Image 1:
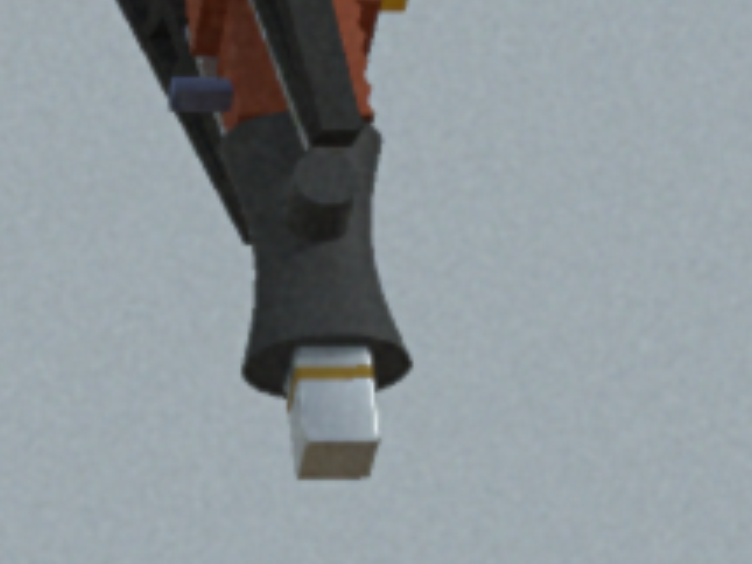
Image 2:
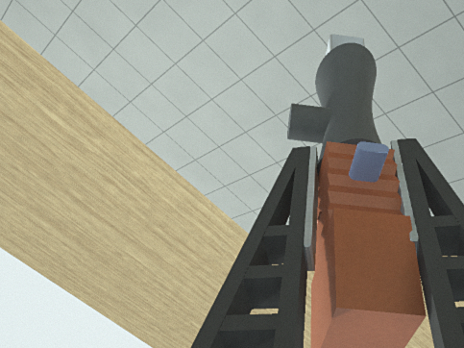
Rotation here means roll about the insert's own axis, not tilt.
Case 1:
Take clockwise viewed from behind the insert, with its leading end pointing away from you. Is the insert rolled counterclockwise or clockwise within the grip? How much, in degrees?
Clockwise, 15.2°
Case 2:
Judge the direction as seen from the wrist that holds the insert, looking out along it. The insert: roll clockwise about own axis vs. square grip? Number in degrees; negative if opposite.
15.2
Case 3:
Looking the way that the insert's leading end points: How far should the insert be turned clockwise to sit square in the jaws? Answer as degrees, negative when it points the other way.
-15.2
